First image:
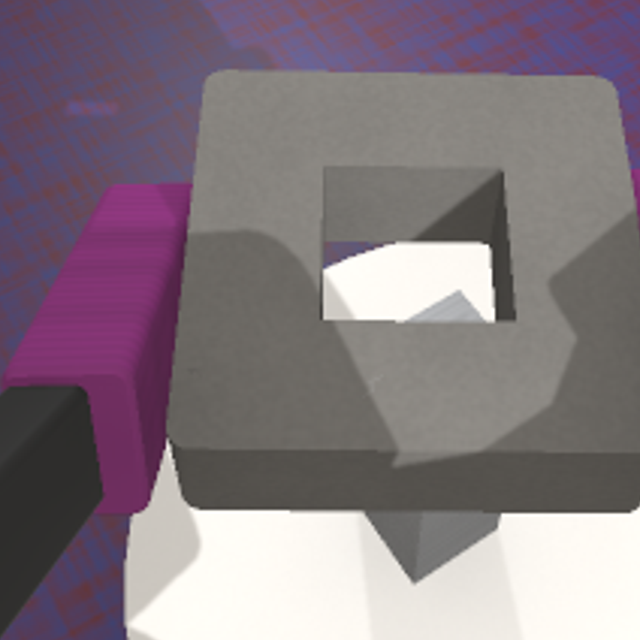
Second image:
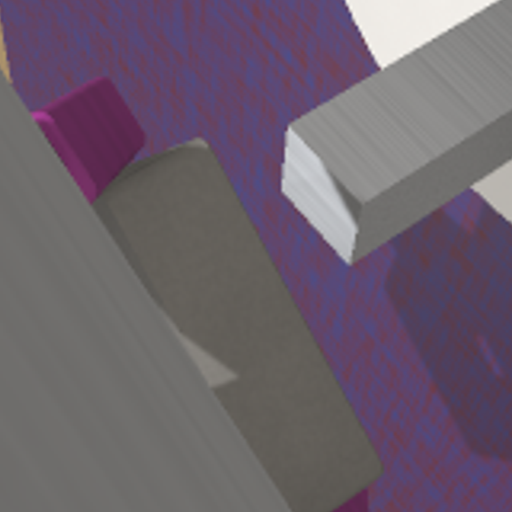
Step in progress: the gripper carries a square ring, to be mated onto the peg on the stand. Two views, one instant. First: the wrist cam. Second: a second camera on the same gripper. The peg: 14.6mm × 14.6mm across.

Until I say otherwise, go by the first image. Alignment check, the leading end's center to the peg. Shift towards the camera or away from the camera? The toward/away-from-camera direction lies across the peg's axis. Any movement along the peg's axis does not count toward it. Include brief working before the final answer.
The first image: leading end at (408,313), peg at (445,363)
The second image: leading end at (231,310), peg at (319,196)
Let g be the gap along the axis, d the offset away from the first image's camera, and s the offset to the right in the first image
s ≈ -4.5 mm
In the first image it looks 4.4 mm out along the axis: 0.5 g + 0.87 d + 0.03 s = 4.4
In the second image it looks 16.0 mm out along the axis: 0.92 g + 0.38 d - 0.11 s = 16.0
Solving: g = 19.3 mm, d = -5.9 mm
Answer: away
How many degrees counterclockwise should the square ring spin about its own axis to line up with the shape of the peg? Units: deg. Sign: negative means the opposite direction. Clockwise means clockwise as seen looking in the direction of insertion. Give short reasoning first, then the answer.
Across its leading end, its midline runs from (198,310) to (616,315)
Matched to the peg, that would run from (225,416) to (570,222)
So it's rolled about 34° clockwise
Answer: 34
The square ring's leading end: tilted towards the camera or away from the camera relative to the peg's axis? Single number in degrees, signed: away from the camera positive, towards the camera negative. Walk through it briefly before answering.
If it were straight, the square ring would be seen about 32° from end-on
It's seen about 32° from end-on
Its back end leans 32 - 32 = 0°
Answer: 0
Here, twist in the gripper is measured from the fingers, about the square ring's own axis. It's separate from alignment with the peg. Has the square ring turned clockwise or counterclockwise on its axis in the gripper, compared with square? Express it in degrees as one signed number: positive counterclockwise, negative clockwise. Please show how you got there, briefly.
Across its leading end, its midline runs from (198,310) to (616,315)
Square in the fingers, that would run from (198,311) to (616,315)
So it's rolled about 0°
Answer: 0
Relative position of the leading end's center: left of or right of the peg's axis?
left
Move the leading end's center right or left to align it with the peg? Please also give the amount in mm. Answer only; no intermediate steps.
4.5 mm right
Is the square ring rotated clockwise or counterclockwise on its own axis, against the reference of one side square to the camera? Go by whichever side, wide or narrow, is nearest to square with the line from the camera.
counterclockwise
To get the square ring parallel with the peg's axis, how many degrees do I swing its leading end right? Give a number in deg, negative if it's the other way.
1
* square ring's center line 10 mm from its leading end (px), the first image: (414,256)
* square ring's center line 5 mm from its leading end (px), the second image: (196,331)
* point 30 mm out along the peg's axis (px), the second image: (123,318)
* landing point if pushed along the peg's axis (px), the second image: (356,229)
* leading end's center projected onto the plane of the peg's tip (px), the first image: (401,405)
